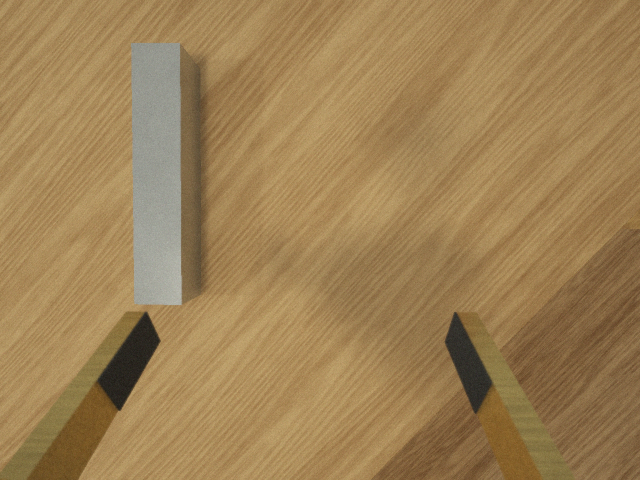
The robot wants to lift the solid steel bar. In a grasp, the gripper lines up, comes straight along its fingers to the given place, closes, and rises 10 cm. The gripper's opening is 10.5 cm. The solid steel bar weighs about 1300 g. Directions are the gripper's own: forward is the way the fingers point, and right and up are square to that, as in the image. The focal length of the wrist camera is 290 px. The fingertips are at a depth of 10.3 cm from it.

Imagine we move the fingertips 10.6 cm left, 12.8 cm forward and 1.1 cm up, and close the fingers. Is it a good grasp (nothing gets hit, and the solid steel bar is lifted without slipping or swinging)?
Yes

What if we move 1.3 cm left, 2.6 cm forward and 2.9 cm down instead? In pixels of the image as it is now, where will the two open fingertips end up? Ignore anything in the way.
(173, 325) and (388, 326)

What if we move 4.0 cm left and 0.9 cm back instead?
(23, 346) and (335, 347)

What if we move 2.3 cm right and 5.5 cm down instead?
(242, 409) and (473, 411)

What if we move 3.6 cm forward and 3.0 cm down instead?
(206, 311) and (410, 311)
